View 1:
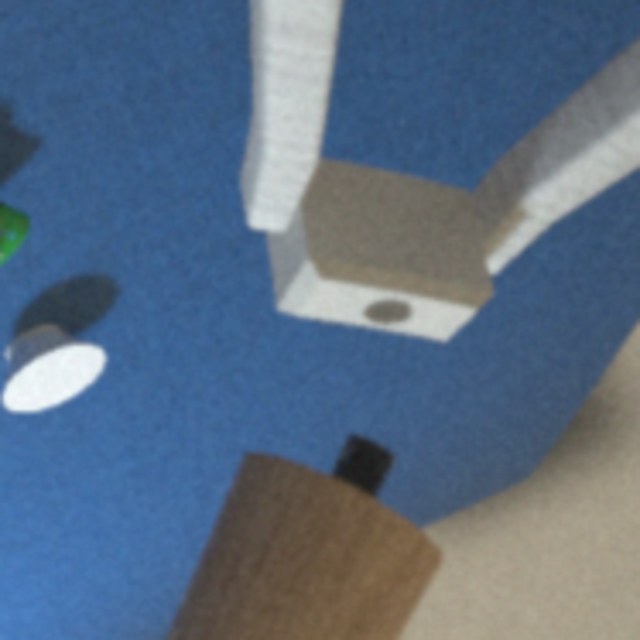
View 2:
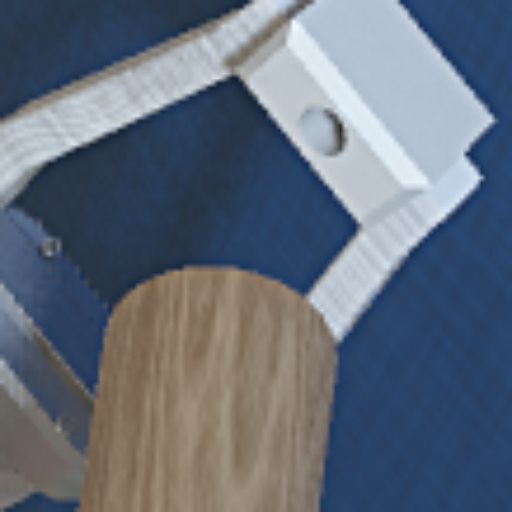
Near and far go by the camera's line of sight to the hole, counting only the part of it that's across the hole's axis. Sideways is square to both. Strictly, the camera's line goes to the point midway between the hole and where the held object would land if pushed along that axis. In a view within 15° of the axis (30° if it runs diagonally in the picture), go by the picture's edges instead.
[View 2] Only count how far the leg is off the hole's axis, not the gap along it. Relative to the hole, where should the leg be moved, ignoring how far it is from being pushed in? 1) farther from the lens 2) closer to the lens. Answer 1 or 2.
2
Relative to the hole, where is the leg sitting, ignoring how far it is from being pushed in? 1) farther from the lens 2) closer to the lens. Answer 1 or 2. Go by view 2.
1
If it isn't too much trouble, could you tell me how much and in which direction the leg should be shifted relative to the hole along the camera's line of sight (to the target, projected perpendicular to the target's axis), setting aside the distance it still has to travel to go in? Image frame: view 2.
8.8 mm toward the camera
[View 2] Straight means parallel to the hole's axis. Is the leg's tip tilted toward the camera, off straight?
No.
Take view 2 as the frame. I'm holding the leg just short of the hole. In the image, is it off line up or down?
down
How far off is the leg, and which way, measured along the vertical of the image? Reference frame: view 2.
9.6 mm toward the bottom
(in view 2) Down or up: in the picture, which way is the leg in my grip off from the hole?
down
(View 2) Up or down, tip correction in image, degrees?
Down 25°
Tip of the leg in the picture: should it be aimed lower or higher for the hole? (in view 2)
lower
